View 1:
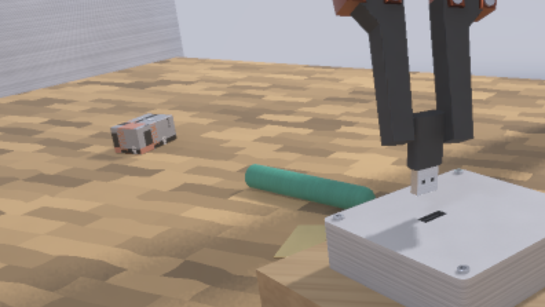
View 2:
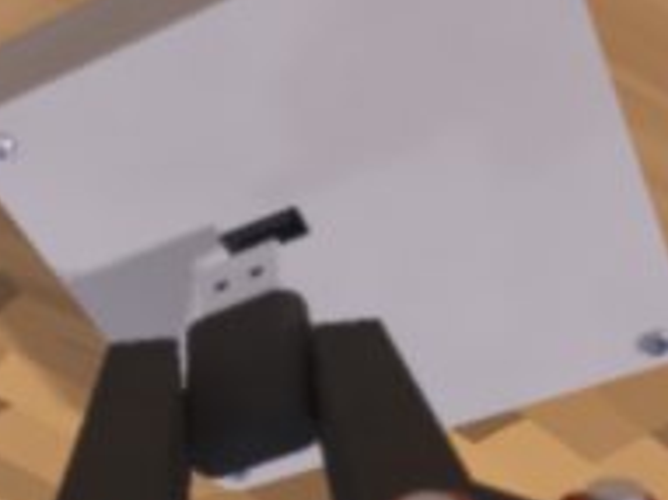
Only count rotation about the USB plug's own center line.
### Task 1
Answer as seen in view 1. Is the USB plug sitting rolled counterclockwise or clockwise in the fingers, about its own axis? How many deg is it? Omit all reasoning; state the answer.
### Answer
Counterclockwise, 22.5 degrees
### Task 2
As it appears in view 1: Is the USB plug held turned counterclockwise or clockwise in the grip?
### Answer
Counterclockwise
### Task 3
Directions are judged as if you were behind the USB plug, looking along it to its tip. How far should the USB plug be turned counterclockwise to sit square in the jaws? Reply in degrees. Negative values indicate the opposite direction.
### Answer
-22.5
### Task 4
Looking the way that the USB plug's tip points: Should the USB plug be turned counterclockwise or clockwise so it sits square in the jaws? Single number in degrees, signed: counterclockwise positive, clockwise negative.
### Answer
-22.5
